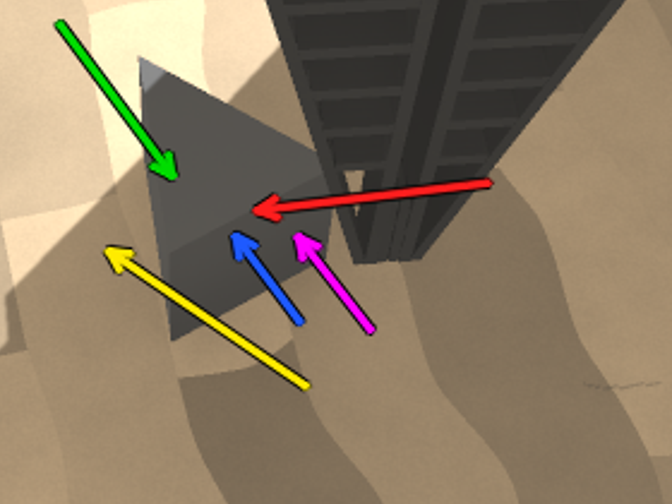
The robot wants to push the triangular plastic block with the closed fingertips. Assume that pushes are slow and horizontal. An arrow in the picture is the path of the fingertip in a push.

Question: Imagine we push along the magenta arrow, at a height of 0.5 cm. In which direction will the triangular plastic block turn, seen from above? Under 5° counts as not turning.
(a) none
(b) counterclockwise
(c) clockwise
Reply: b
